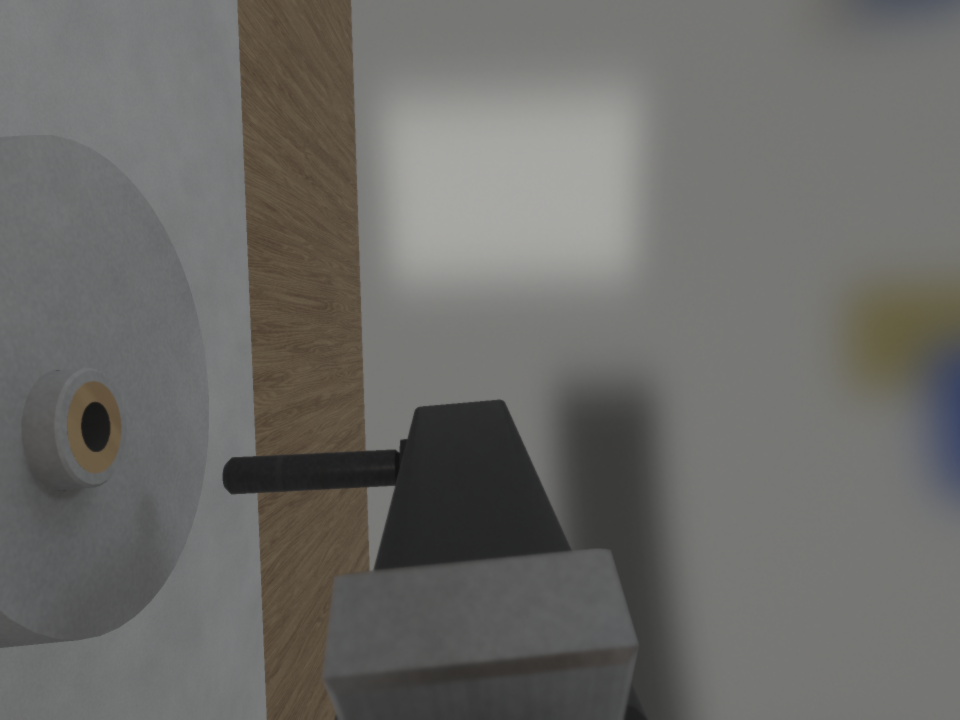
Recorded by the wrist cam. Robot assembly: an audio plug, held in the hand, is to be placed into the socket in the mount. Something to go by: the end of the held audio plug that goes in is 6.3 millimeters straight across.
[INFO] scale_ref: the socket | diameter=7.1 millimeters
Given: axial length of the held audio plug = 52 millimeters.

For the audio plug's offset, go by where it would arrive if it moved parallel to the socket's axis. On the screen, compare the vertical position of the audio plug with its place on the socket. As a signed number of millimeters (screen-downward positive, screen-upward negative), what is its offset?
+9 mm
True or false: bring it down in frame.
False
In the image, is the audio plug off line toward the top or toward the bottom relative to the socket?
Toward the bottom
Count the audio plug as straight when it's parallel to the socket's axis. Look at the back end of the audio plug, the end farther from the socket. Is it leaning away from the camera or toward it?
Away
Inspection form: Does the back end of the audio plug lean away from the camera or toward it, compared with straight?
The back end leans 2.1° away from the camera.
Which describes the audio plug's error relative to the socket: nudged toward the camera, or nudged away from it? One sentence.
It's nudged away from the camera.
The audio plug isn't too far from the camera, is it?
Yes, it is.
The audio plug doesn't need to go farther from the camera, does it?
No, it doesn't.
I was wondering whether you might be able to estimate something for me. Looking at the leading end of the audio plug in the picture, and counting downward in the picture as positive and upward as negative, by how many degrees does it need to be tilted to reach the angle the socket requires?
+2.4°
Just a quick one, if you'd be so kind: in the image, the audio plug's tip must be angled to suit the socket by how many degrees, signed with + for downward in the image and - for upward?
+2.4°
